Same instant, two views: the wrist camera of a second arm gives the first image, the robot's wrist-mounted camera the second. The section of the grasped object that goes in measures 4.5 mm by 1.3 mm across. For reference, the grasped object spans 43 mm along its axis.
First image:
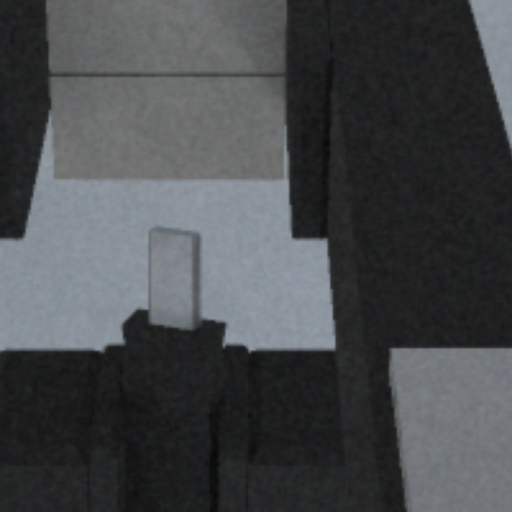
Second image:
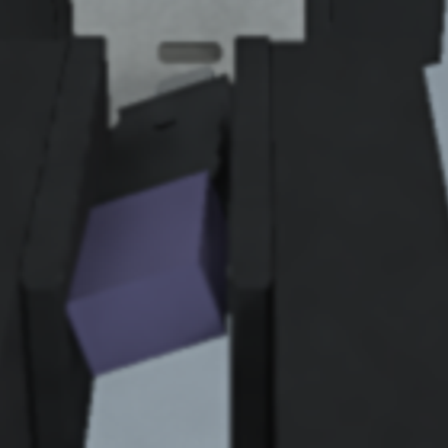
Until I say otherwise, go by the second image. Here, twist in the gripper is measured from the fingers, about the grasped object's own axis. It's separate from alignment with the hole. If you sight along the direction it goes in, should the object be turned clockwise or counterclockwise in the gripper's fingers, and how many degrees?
Clockwise, 19 degrees

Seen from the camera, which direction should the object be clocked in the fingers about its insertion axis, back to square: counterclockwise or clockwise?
clockwise

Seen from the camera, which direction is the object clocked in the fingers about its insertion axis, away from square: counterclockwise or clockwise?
counterclockwise

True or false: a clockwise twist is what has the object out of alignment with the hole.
False

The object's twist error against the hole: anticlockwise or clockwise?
The twist error is anticlockwise.

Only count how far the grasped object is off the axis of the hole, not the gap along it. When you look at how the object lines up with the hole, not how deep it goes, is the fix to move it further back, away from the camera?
Yes

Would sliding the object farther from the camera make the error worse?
No

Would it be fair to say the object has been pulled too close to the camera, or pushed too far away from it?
pulled

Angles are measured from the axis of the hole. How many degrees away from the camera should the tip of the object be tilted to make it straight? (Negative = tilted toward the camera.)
-10°

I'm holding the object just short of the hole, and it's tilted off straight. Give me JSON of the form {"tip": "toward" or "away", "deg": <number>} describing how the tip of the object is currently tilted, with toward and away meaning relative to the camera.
{"tip": "away", "deg": 10}

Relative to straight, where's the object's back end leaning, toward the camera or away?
It's leaning toward the camera.
